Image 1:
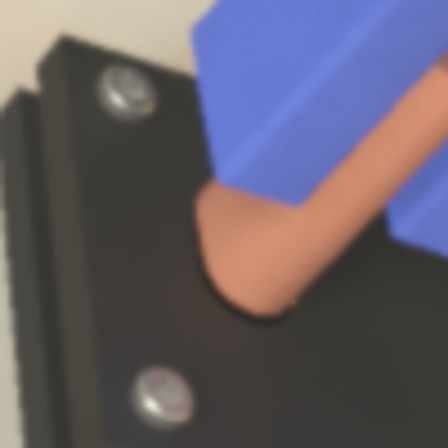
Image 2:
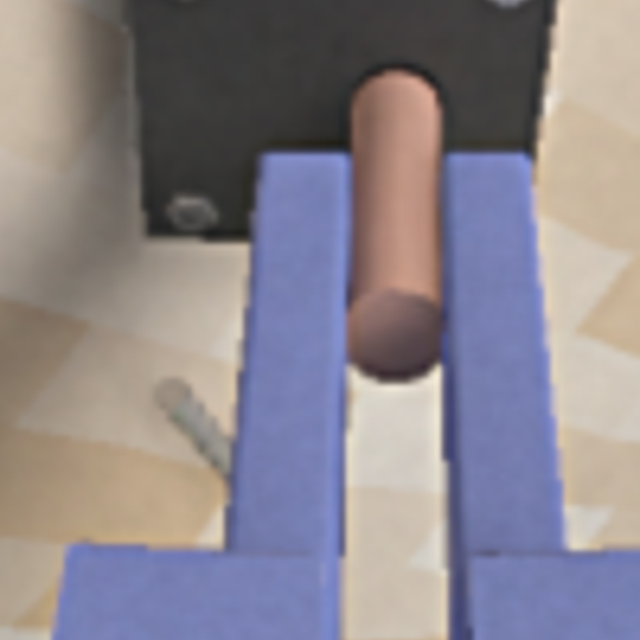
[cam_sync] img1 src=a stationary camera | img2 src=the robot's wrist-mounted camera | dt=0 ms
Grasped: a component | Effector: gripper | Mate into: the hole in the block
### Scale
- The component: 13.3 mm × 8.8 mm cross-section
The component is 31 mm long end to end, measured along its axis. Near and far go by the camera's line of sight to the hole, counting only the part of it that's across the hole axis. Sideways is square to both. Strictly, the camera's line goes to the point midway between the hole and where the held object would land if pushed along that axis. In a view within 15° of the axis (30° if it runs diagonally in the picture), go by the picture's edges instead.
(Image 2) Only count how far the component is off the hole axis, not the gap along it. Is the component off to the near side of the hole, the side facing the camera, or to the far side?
far

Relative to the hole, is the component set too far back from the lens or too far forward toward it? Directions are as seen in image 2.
Too far back from the lens, 1 mm.

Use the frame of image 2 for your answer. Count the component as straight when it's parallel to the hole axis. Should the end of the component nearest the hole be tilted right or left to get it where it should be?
left

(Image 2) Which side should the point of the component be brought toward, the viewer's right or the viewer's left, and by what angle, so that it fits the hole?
The viewer's left, 3°
